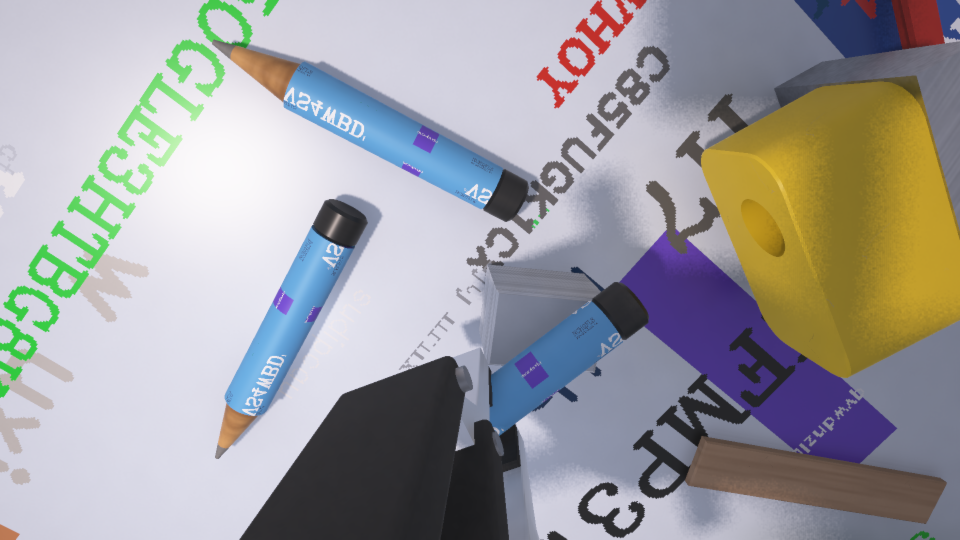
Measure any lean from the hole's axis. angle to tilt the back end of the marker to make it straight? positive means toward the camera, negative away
-2°

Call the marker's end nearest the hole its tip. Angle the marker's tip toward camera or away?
toward

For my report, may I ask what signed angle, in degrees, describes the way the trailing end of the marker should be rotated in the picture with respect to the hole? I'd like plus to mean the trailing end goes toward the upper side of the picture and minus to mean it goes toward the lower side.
+9°

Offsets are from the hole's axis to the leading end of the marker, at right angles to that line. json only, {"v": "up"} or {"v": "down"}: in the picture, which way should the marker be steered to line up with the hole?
{"v": "up"}

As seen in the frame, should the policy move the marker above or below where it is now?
Above
